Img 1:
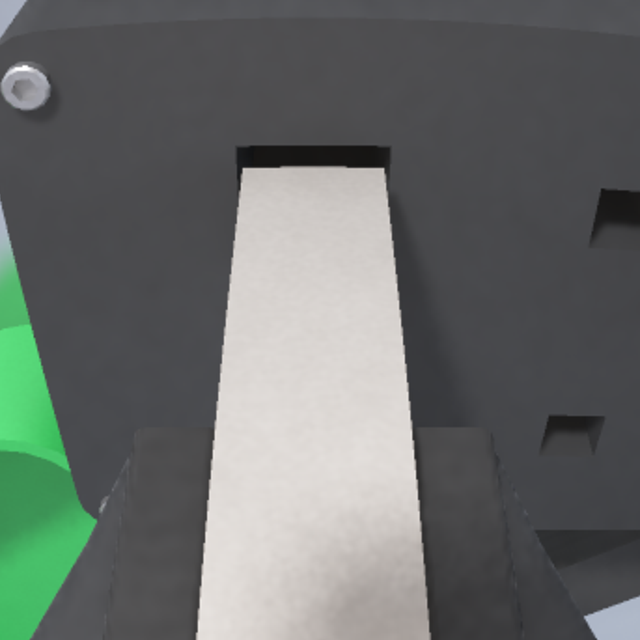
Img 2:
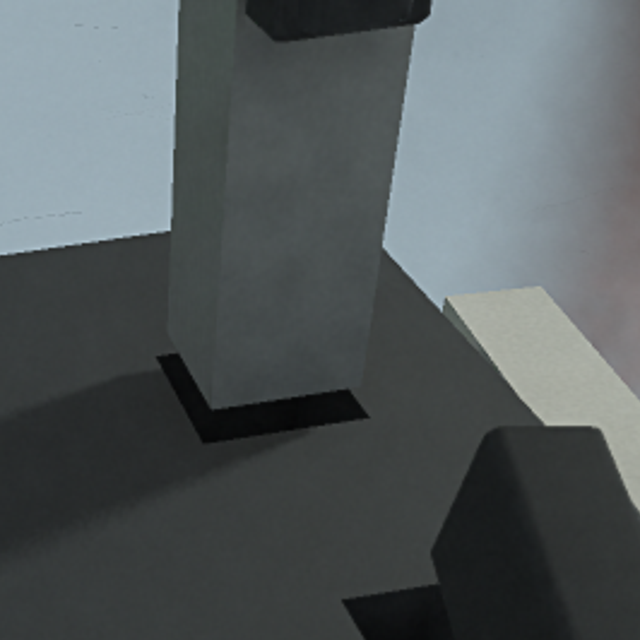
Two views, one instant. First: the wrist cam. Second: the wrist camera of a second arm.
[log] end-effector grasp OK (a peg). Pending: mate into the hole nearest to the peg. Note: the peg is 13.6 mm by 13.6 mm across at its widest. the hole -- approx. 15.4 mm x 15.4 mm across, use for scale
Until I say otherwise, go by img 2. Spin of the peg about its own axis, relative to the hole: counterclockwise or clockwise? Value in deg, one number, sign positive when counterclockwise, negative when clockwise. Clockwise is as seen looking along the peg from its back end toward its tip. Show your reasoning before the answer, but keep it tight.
Across its tip, its midline runs from (188,369) to (332,347)
Matched to the hole, that would run from (188,369) to (332,347)
So it's rolled about 0°
Final answer: 0

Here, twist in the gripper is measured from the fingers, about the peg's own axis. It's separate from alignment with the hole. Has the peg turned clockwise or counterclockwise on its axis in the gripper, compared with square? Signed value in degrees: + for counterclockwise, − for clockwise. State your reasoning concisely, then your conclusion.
Across its tip, its midline runs from (188,369) to (332,347)
Square in the fingers, that would run from (188,369) to (332,347)
So it's rolled about 0°
Final answer: 0

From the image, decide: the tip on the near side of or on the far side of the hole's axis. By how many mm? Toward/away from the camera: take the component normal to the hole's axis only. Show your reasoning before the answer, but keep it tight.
Img 2: tip at (260,358), hole at (258,385)
Img 1: tip at (313,224), hole at (313,209)
Let g be the gap along the axis, d the offset away from img 2's camera, and s the offset to the right in img 2
s ≈ 0.0 mm
In img 2 it looks 2.5 mm out along the axis: 0.84 g + 0.54 d = 2.5
In img 1 it looks 0.0 mm across the axis (right is positive): -0.93 d + 0.37 s = 0.0
Solving: g = 3.0 mm, d = 0.0 mm
Final answer: 0.0 mm

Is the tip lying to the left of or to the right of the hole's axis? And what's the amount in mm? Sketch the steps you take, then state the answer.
Tip at (260,358), hole at (258,385)
Gap along the axis ≈ 2.9 mm
Pushed straight in, it lands at (258,385)
Its miss has a component of 0.0 px left
Scale that way ≈ 10.98 px/mm
Offset = 0.0 / 10.98 = 0.0 mm
Final answer: 0.0 mm
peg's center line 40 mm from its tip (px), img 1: (313,538)
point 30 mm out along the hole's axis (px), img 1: (313,411)
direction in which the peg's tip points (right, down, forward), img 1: [0.00, -0.79, 0.61]
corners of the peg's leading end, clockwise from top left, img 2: (167,333), (305,312), (361,386), (211,409)
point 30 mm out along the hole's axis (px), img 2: (287,59)
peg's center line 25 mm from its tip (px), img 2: (284,86)
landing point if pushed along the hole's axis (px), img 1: (313,209)

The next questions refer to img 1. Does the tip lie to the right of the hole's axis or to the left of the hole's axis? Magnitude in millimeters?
0.0 mm
